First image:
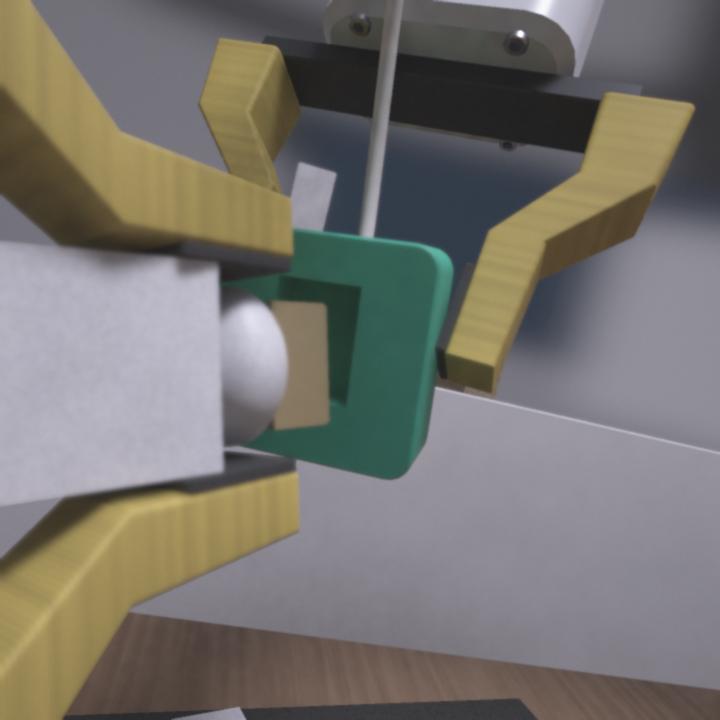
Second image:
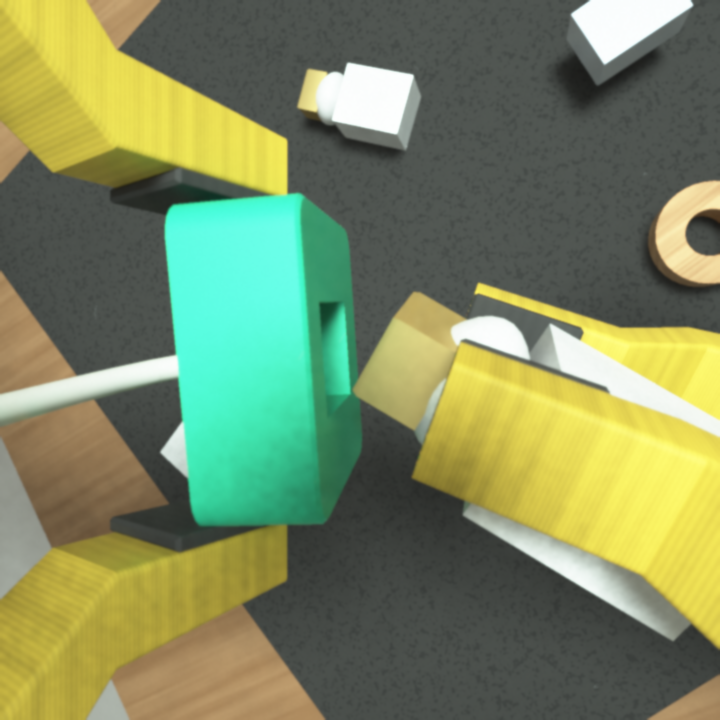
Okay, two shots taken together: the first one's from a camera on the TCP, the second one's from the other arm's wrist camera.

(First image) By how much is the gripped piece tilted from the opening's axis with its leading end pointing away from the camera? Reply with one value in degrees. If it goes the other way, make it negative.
-31
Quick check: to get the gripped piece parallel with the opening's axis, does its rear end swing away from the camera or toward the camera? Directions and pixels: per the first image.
Toward
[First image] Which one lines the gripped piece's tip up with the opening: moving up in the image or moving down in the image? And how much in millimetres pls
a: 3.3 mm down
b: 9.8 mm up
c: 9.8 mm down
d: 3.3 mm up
d
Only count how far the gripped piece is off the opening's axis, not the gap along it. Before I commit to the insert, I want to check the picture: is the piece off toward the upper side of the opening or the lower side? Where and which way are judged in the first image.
It's off toward the lower side in the picture.
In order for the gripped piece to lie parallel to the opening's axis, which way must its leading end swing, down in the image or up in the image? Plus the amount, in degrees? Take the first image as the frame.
Up, 15°
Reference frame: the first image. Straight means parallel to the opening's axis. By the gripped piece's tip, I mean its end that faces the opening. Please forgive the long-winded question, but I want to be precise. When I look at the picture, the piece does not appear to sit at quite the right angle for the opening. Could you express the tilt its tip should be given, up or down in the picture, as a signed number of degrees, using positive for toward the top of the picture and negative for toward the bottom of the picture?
+15°
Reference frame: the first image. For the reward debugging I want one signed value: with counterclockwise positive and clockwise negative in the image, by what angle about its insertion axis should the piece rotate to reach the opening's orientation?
-14°
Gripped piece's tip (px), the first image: (305, 364)
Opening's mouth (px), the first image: (312, 341)
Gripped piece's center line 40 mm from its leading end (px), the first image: (36, 371)
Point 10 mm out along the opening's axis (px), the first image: (290, 348)
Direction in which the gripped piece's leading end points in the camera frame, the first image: [0.76, -0.02, 0.65]
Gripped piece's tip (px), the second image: (385, 337)
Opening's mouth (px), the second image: (336, 353)
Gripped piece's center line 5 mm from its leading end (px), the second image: (413, 354)
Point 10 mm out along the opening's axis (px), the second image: (404, 349)
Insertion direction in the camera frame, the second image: [-0.99, 0.06, 0.13]
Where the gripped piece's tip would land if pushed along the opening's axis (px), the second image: (338, 340)
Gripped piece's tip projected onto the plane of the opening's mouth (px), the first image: (320, 358)
